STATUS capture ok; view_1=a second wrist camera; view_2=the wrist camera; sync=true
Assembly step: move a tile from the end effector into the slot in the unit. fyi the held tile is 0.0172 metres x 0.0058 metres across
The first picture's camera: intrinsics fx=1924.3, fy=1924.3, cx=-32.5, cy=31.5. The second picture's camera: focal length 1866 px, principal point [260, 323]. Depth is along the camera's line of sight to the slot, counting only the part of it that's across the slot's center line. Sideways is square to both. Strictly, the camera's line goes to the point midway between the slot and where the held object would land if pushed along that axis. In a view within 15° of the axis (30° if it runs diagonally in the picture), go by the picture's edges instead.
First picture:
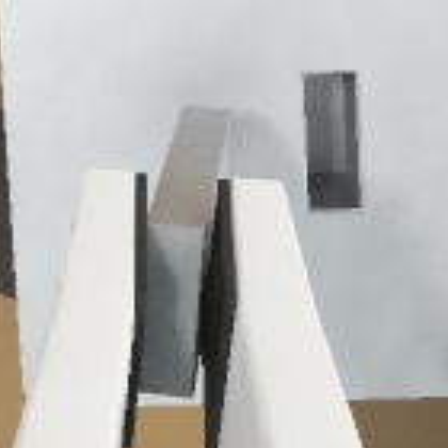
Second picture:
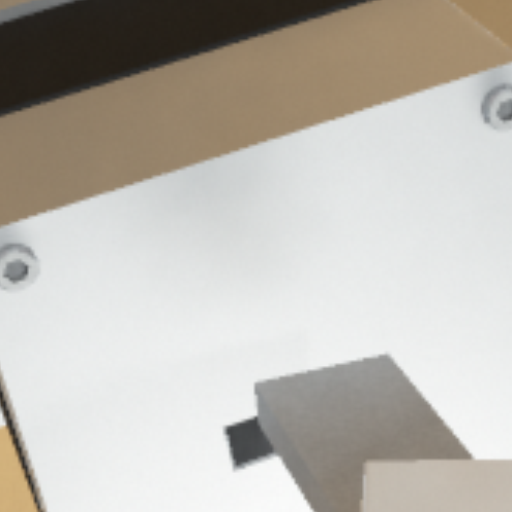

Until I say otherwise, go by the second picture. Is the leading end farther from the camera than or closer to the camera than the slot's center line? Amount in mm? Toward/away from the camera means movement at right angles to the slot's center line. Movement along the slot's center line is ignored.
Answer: Closer, 16.0 mm

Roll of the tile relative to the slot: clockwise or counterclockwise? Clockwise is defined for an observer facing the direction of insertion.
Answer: Clockwise

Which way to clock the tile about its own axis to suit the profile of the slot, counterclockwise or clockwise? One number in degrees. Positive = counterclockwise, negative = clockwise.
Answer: 7.0

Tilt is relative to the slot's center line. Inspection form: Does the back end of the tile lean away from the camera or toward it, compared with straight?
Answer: The back end leans 4.6° toward the camera.

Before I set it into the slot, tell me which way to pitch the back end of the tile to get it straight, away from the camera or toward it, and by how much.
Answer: Away from the camera by 4.6°
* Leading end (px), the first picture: [201, 176]
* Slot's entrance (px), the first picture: [331, 142]
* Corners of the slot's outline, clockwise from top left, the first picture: [303, 75], [355, 73], [360, 209], [308, 211]
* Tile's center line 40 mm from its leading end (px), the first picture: [176, 279]
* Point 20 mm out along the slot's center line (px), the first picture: [345, 181]
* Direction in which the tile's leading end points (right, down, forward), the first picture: [0.18, -0.19, 0.97]
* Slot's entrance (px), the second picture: [293, 426]
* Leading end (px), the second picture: [323, 387]
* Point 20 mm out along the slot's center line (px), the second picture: [342, 504]
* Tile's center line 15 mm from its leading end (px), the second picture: [361, 441]
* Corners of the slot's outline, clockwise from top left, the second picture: [226, 429], [351, 385], [359, 424], [236, 468]
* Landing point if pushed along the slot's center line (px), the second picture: [276, 320]
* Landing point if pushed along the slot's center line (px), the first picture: [199, 140]
